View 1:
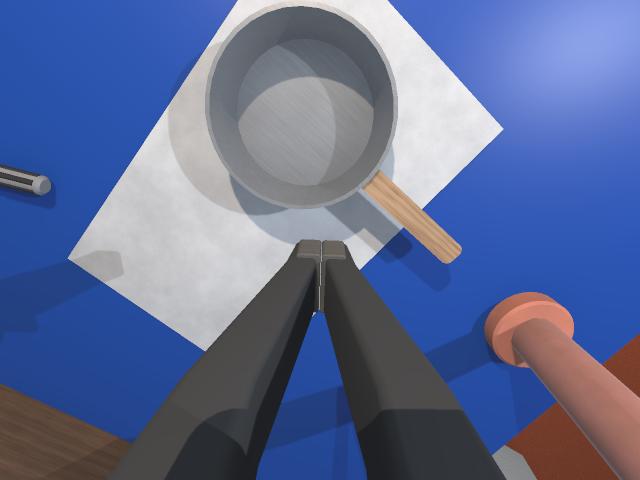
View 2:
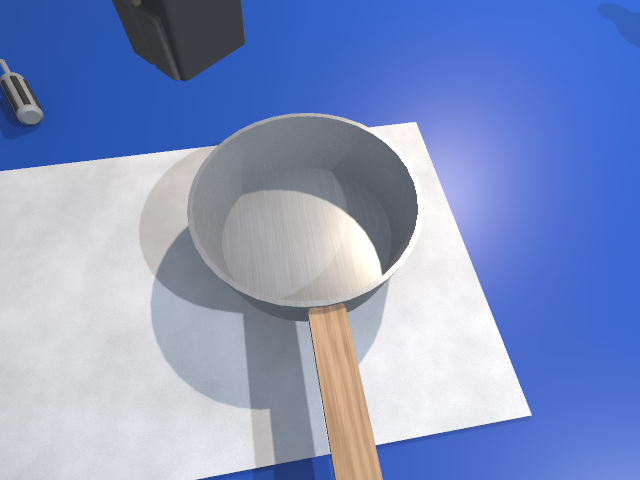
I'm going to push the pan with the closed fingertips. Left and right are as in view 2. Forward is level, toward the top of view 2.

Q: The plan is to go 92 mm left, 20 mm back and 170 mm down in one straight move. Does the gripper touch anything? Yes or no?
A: No
